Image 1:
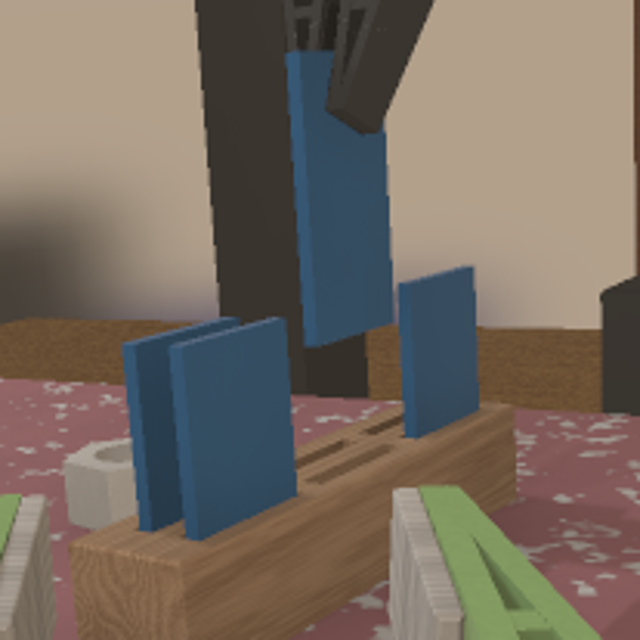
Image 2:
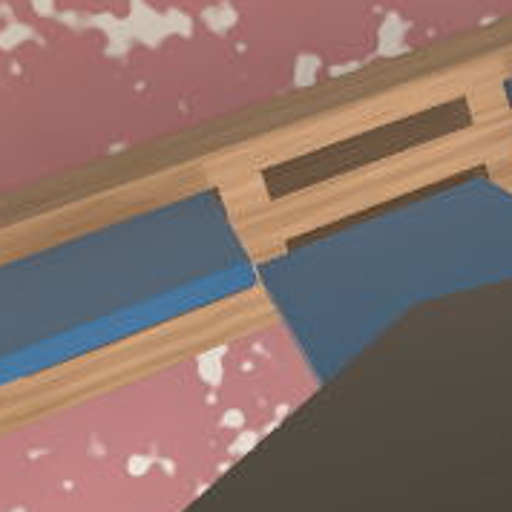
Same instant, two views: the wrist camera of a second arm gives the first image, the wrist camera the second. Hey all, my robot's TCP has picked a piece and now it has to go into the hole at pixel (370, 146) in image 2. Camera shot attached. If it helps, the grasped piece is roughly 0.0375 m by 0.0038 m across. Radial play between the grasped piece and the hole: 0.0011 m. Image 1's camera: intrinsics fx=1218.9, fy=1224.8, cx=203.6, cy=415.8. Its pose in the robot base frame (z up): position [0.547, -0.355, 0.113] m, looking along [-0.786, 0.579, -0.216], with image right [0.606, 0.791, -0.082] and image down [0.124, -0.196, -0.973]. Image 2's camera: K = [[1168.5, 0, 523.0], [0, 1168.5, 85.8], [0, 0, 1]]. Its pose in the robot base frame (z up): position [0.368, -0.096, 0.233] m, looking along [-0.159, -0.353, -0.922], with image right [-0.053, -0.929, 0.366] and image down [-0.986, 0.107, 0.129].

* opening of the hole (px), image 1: [354, 463]
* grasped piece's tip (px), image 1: [351, 334]
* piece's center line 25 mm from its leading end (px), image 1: [346, 237]
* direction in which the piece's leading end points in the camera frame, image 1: [0.08, 0.97, 0.22]
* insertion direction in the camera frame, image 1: [0.08, 0.97, 0.22]
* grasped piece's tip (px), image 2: [375, 230]
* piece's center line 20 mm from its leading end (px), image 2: [411, 265]
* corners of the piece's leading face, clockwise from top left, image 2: [255, 265], [482, 175], [488, 197], [263, 287]
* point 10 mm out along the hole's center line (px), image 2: [384, 157]
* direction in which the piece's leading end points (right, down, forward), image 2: [-0.37, -0.13, 0.92]
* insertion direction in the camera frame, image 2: [-0.37, -0.13, 0.92]
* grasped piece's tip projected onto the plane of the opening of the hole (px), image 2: [331, 187]
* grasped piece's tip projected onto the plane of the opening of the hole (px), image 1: [358, 453]

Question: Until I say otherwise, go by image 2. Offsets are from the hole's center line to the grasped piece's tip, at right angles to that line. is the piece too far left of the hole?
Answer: yes

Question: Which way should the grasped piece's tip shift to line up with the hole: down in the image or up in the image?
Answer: up

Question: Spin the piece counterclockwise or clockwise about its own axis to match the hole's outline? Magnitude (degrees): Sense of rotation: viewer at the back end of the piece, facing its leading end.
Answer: 0°

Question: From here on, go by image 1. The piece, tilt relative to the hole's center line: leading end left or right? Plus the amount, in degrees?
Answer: 0°
